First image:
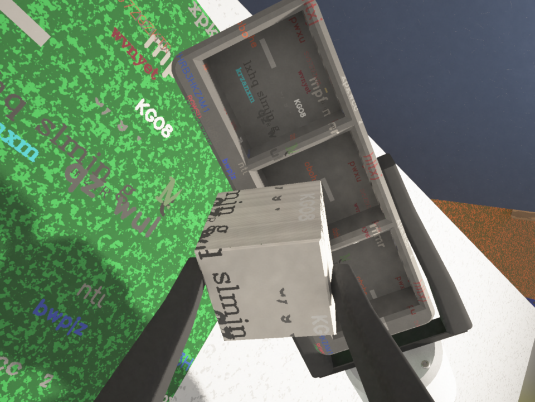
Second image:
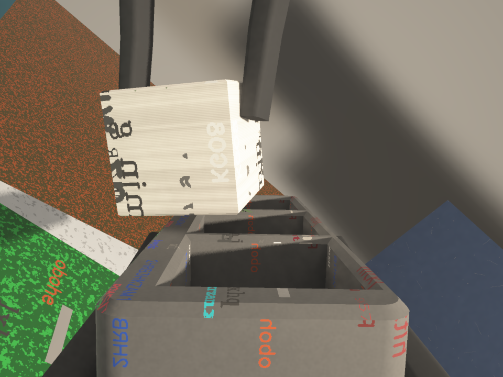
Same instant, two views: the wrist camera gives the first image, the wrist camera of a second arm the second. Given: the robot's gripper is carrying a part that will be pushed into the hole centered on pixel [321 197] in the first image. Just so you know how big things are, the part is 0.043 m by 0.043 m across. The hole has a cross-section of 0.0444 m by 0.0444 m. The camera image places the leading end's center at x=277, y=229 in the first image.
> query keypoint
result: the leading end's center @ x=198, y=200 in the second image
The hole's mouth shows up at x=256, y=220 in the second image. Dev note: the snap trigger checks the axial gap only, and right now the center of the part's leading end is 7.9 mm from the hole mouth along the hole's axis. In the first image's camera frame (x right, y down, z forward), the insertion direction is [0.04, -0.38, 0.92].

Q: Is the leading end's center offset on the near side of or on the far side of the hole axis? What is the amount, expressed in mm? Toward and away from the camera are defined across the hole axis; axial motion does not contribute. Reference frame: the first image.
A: 10 mm to the far side

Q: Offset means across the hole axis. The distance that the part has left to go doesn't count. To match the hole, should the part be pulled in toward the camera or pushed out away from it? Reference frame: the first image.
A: Pulled in

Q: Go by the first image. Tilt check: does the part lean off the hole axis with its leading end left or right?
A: Right

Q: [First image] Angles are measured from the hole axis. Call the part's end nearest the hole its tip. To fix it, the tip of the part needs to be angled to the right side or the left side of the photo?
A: It needs to be angled to the left side.
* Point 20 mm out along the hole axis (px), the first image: x=325, y=216

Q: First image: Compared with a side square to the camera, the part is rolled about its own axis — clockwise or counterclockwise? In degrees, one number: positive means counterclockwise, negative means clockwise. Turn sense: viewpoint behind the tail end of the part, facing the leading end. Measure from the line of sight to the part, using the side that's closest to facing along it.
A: 17
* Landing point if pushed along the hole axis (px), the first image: x=277, y=221
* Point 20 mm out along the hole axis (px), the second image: x=257, y=169

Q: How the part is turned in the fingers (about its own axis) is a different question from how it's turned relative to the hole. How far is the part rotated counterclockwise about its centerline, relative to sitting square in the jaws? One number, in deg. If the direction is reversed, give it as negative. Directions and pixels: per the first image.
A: 14
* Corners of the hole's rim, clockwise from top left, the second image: x=204, y=209, x=303, y=211, x=323, y=234, x=193, y=231
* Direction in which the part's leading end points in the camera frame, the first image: [0.10, -0.50, 0.86]

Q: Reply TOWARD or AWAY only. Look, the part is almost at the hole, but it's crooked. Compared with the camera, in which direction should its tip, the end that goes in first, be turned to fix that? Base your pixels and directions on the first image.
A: AWAY

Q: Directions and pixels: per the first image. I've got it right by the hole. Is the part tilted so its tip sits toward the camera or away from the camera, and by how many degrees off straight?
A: Tip toward the camera, 7°

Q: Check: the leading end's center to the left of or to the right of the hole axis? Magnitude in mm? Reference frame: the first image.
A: 20 mm left

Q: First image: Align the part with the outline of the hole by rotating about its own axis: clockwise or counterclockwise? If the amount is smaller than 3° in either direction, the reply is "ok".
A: Counterclockwise
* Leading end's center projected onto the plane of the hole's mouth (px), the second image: x=198, y=220
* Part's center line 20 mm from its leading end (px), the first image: x=273, y=257
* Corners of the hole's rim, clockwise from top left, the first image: x=254, y=172, x=351, y=131, x=386, y=220, x=295, y=255
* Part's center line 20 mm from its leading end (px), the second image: x=192, y=148

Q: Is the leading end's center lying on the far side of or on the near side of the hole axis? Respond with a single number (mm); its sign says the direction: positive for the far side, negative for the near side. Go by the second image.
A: -2

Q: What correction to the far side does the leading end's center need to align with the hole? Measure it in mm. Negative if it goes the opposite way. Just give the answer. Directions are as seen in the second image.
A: 2
